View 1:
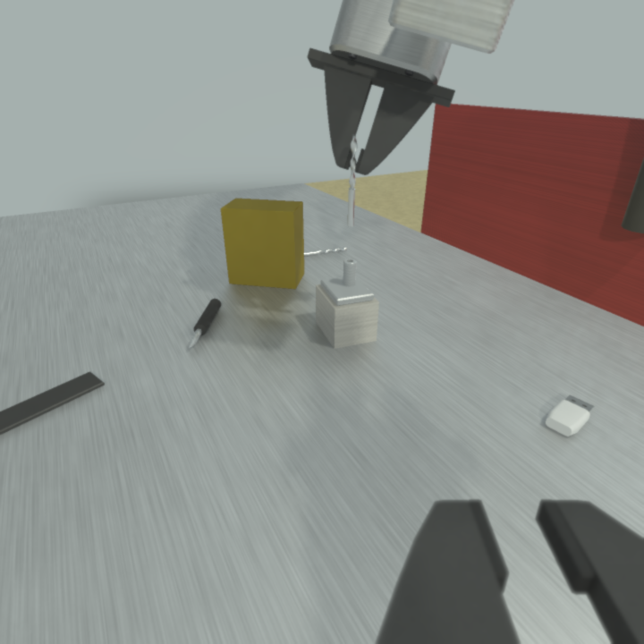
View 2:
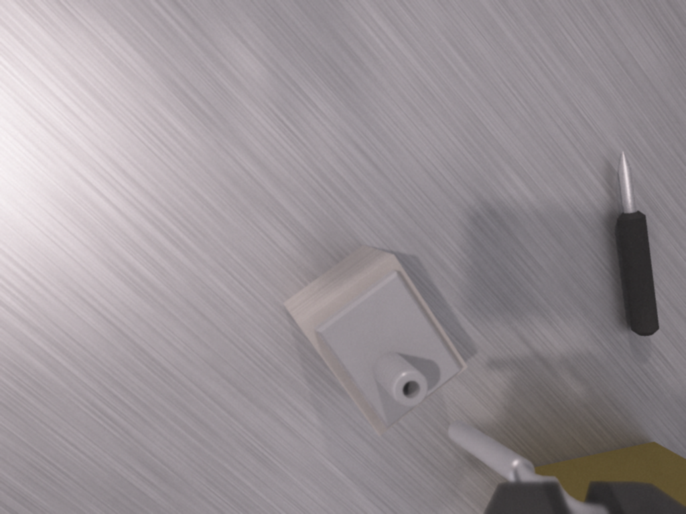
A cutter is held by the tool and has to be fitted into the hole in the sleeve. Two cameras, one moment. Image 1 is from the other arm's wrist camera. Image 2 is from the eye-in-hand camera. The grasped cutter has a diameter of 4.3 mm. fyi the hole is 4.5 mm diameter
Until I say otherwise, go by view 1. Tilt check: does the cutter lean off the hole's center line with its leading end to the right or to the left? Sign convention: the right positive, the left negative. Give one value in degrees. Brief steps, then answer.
Leading end at [350, 225]
50 mm back along its center line: [353, 150]
If it were straight, that would be at [352, 147]
The difference has a component of 0.8 px to the right
At about 1.61 px/mm, that's 0.8 / 1.61 = 0.5 mm
Its rear end leans asin(0.5 / 50) = 1° that way, so its leading end points to the left
Final answer: -1
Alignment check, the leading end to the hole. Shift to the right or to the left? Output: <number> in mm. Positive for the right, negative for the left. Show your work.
Leading end at [350, 225], hole at [350, 260]
Gap along the axis ≈ 25.6 mm
Pushed straight in, it lands at [349, 261]
Its miss has a component of 0.7 px to the left
Scale that way ≈ 1.4 px/mm
Offset = 0.7 / 1.4 = 0.5 mm
Final answer: 0.5
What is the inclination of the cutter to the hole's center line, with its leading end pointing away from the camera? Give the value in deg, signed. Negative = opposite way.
9
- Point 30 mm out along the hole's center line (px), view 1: [351, 219]
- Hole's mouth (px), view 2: [411, 389]
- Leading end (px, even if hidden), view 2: [457, 430]
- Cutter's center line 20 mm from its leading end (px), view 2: [503, 460]
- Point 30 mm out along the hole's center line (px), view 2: [465, 440]
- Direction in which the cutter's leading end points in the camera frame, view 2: [-0.19, 0.04, 0.98]
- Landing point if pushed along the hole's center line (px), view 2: [413, 388]
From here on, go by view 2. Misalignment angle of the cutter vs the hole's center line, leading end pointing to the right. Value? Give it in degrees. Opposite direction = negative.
2
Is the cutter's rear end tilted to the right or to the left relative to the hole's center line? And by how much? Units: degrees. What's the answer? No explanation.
2° left
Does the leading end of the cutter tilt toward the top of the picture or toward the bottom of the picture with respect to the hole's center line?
Down
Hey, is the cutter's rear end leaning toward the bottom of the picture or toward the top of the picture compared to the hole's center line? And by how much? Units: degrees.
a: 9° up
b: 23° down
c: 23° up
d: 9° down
a
